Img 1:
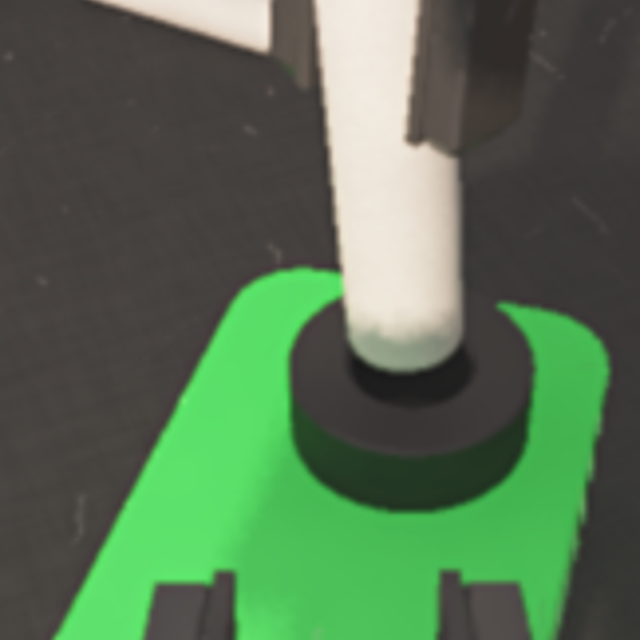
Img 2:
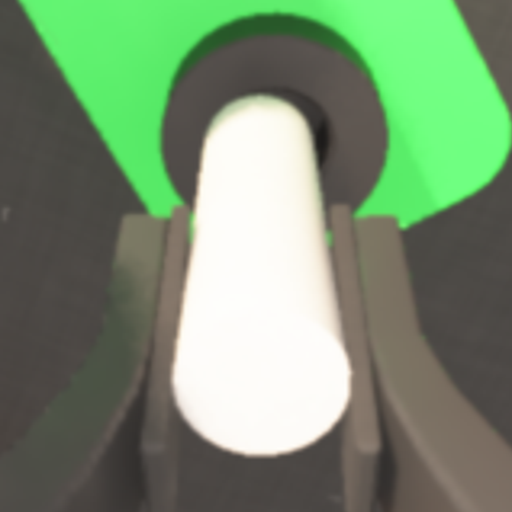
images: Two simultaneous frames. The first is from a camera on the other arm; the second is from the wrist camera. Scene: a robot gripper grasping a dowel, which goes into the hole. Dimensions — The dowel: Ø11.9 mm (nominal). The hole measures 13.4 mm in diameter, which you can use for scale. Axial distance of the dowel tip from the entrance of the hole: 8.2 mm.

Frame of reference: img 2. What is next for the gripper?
Tilt the dowel's rear end 4° further from the camera, pivoting on its tip. Shift the dowel 1.8 mm to the right and 3.2 mm further from the camera. Then guide it straight in.
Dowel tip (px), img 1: x=405, y=328
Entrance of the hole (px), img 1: x=411, y=359
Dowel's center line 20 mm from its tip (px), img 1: x=397, y=182
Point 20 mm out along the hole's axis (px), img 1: x=414, y=218
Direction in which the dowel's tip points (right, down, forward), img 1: [0.07, 0.77, 0.63]
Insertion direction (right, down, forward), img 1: [0.02, 0.80, 0.60]
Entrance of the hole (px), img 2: x=274, y=144
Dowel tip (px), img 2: x=258, y=146
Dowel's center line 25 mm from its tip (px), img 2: x=259, y=231
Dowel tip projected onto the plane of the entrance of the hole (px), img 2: x=258, y=120
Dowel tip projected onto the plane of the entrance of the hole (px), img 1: x=404, y=382
